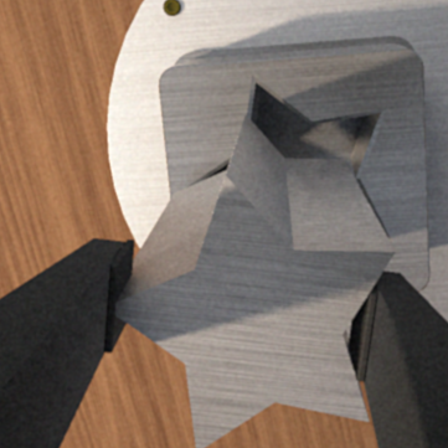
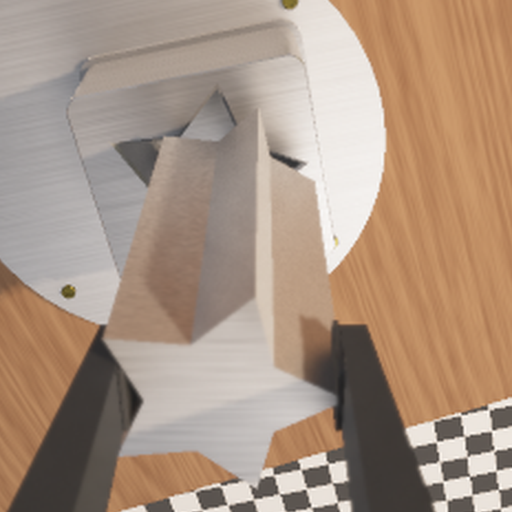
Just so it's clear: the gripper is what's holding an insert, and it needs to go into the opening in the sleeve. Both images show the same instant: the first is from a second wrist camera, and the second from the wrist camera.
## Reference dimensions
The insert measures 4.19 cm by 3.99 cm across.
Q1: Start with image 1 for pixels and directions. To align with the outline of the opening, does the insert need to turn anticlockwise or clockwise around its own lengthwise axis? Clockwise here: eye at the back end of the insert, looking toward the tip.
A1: anticlockwise

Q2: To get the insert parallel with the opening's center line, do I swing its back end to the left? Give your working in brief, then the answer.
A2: Tip at (263, 203)
50 mm back along its center line: (261, 257)
If it were straight, that would be at (248, 262)
The difference has a component of 13.0 px to the right
At about 5.38 px/mm, that's 13.0 / 5.38 = 2.4 mm
Its back end leans asin(2.4 / 50) = 3° that way, so its tip points to the left
Answer: yes

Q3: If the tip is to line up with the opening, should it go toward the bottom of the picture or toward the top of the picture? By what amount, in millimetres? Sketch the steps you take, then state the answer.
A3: Tip at (263, 203), opening at (296, 182)
Gap along the axis ≈ 9.1 mm
Pushed straight in, it lands at (266, 195)
Its miss has a component of 13.2 px toward the bottom of the picture
Scale that way ≈ 3.87 px/mm
Offset = 13.2 / 3.87 = 3.4 mm
Answer: up, 3.4 mm

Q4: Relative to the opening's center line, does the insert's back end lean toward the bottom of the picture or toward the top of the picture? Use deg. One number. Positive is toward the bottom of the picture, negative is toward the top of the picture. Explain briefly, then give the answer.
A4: Tip at (263, 203)
50 mm back along its center line: (261, 257)
If it were straight, that would be at (248, 262)
The difference has a component of 5.9 px toward the top of the picture
At about 5.17 px/mm, that's 5.9 / 5.17 = 1.1 mm
Its back end leans asin(1.1 / 50) = 1° that way, so its tip points toward the bottom of the picture
Answer: -1
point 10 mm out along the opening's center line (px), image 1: (295, 190)
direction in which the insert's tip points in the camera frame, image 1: [0.03, -0.22, 0.97]
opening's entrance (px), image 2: (207, 182)
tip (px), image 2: (233, 181)
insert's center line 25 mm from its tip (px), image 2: (229, 225)
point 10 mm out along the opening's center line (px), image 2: (206, 197)
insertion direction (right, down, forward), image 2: [-0.05, -0.46, 0.89]
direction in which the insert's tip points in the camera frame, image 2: [0.00, -0.48, 0.88]
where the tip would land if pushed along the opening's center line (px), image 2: (233, 168)

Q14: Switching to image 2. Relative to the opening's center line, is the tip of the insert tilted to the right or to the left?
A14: right

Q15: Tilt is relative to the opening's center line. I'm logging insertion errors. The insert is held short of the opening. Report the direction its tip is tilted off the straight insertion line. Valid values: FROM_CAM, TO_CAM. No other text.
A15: TO_CAM

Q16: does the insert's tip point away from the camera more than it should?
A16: no
